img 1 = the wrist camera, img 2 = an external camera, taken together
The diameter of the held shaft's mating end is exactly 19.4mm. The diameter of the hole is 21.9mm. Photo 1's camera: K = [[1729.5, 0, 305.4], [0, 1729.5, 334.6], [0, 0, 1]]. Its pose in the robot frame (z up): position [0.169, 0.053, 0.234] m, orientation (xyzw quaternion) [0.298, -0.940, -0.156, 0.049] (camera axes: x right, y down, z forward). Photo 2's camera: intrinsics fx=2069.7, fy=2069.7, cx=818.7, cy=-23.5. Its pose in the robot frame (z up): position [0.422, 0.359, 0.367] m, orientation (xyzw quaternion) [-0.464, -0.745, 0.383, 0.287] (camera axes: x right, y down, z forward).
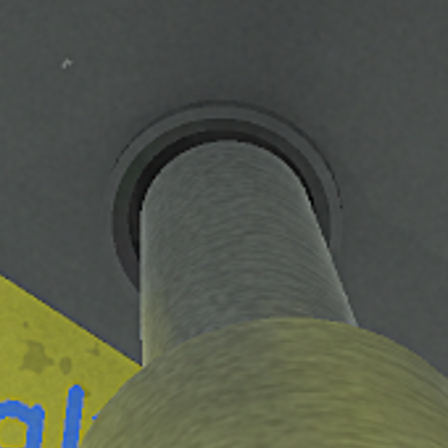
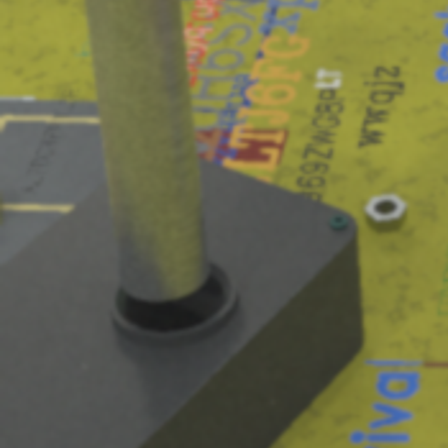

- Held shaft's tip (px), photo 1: (226, 225)
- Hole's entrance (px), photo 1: (221, 226)
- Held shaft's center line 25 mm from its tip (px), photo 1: (239, 291)
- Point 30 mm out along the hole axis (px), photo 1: (207, 305)
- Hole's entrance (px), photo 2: (173, 294)
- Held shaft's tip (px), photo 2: (165, 274)
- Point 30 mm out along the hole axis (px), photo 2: (160, 191)
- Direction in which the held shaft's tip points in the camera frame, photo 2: [-0.05, 0.88, 0.46]
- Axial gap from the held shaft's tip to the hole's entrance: 5.2 mm
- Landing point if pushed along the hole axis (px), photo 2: (167, 292)
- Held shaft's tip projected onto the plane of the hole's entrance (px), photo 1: (228, 213)
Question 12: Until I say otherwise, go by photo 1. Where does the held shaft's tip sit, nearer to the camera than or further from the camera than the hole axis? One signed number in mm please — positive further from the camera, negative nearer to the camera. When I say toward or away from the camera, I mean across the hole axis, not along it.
-1.6
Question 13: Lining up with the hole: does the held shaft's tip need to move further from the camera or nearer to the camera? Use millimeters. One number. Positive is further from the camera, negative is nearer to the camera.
+1.6
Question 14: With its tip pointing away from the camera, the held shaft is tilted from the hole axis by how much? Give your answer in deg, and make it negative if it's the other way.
+1
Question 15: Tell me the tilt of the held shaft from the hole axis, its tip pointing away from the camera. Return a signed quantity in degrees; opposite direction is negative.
+1
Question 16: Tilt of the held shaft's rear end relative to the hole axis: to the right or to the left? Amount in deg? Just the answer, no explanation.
5° right
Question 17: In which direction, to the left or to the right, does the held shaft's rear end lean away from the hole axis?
Right
